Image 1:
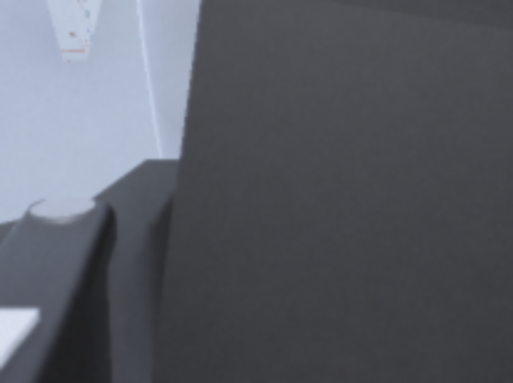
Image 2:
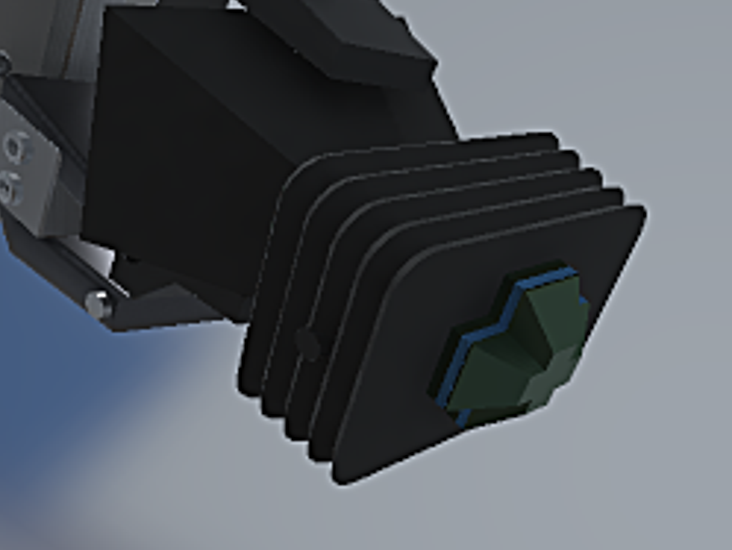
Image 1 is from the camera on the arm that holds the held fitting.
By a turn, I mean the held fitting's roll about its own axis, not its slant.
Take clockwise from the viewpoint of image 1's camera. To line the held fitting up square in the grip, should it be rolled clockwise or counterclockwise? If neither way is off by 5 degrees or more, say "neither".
counterclockwise
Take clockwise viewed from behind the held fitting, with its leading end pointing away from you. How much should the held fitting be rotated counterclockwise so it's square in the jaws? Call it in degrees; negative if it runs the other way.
9
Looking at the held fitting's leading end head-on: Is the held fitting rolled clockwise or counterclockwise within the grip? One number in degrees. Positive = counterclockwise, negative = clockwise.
9
